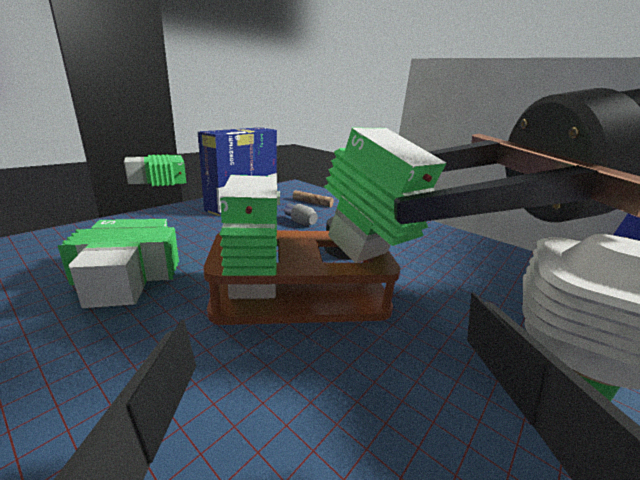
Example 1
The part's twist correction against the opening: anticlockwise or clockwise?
The twist correction is clockwise.

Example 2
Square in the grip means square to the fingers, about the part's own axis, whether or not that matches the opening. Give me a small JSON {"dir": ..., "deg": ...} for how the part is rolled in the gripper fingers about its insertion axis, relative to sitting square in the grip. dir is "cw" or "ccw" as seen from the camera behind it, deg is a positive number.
{"dir": "ccw", "deg": 32}

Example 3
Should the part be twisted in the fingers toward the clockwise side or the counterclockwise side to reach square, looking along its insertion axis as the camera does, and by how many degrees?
the clockwise side, 32 degrees

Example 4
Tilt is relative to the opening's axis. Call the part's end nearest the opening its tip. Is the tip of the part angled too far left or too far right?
Too far left

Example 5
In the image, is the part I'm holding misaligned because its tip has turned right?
No

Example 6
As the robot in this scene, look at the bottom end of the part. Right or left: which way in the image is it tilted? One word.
left

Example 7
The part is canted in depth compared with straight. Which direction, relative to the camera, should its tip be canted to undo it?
Toward the camera

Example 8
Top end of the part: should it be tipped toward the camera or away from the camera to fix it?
away

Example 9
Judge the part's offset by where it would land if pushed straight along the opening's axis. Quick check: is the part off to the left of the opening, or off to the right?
It's off to the right.
